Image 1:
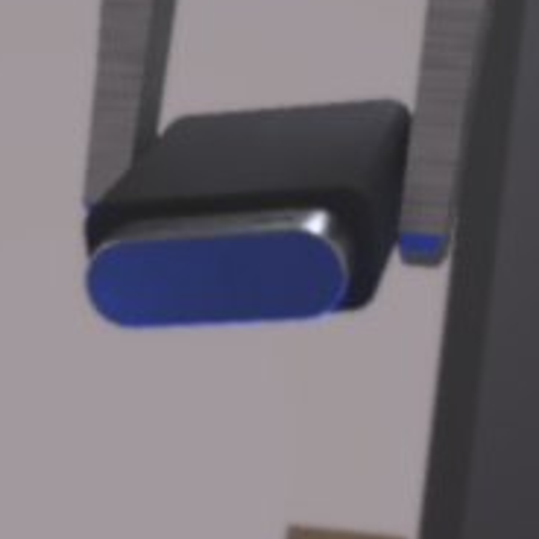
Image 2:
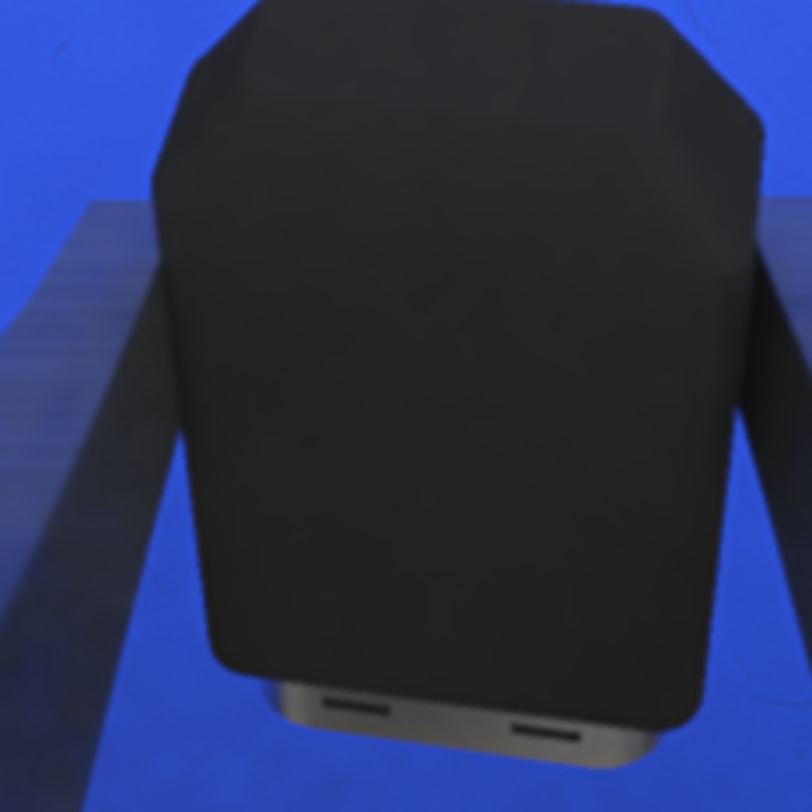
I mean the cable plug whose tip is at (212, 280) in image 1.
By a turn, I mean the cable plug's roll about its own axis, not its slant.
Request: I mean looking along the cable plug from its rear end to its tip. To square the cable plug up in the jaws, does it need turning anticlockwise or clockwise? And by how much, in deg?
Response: 9° anticlockwise
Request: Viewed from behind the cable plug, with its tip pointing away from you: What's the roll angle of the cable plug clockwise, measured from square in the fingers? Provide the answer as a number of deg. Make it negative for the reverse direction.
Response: 9
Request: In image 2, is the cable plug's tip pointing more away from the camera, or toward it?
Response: away
